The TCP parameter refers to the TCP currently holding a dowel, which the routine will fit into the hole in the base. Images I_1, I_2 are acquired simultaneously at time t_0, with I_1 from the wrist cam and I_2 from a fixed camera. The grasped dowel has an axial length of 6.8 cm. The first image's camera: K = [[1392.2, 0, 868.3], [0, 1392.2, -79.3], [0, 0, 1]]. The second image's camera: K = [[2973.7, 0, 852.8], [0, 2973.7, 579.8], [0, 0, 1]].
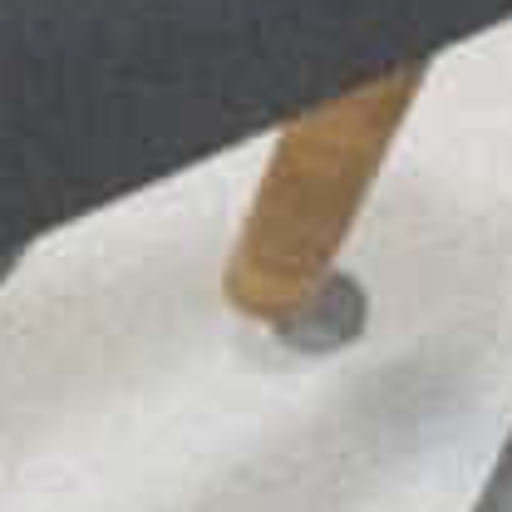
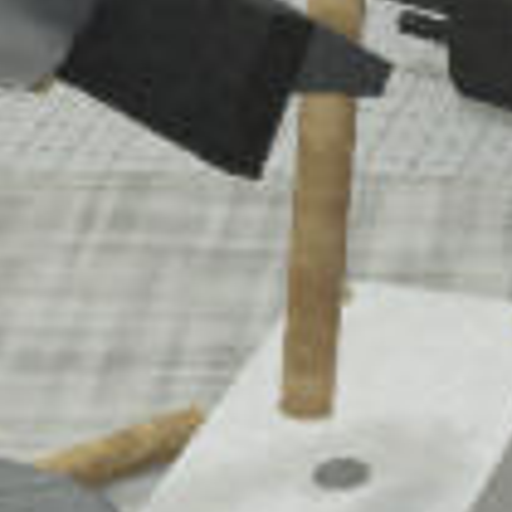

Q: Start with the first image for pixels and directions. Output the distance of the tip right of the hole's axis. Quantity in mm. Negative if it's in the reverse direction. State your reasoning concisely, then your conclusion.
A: Tip at (272, 279), hole at (320, 310)
Gap along the axis ≈ 12.0 mm
Pushed straight in, it lands at (267, 332)
Its miss has a component of 49.9 px left
Scale that way ≈ 12.49 px/mm
Offset = 49.9 / 12.49 = 4.0 mm
=> -4.0

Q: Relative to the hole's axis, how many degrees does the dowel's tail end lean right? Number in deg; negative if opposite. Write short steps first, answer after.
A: Tip at (272, 279)
20 mm back along its center line: (333, 144)
If it were straight, that would be at (282, 169)
The difference has a component of 46.3 px right
At about 15.57 px/mm, that's 46.3 / 15.57 = 3.0 mm
Its tail end leans asin(3.0 / 20) = 9° that way, so its tip points left
=> 9

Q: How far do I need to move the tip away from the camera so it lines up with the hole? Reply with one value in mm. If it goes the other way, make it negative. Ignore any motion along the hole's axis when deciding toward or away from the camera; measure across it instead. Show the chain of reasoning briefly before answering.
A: The first image: tip at (272, 279), hole at (320, 310)
The second image: tip at (306, 410), hole at (342, 474)
Let g be the gap along the axis, d the offset away from the first image's camera, and s the offset to the right in the first image
s ≈ -4.0 mm
In the first image it looks 2.0 mm out along the axis: 0.35 g + 0.94 d + 0.04 s = 2.0
In the second image it looks 8.8 mm out along the axis: 0.84 g + 0.55 d + 0.01 s = 8.8
Solving: g = 11.9 mm, d = -2.1 mm
=> 2.1

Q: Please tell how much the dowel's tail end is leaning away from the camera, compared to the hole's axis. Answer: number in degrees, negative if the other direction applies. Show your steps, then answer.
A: Tip at (272, 279)
20 mm back along its center line: (333, 144)
If it were straight, that would be at (282, 169)
The difference has a component of 30.6 px away from the camera
At about 13.37 px/mm, that's 30.6 / 13.37 = 2.3 mm
Its tail end leans asin(2.3 / 20) = 7° that way, so its tip points toward the camera
=> 7

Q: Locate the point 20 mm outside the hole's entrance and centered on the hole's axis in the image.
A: (336, 215)

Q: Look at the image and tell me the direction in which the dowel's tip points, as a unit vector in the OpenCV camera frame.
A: [-0.48, 0.63, 0.61]

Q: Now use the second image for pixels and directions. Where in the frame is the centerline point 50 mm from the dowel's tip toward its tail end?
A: (332, 49)

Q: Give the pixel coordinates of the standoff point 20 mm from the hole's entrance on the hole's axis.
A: (331, 348)

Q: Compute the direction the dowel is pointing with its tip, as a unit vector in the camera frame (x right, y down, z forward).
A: [-0.15, 0.88, 0.45]

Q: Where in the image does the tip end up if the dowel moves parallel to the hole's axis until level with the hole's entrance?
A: (313, 485)

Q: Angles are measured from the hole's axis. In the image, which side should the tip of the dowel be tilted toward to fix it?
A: Right

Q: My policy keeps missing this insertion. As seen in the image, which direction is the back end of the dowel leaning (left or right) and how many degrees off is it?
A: Right, 8 degrees
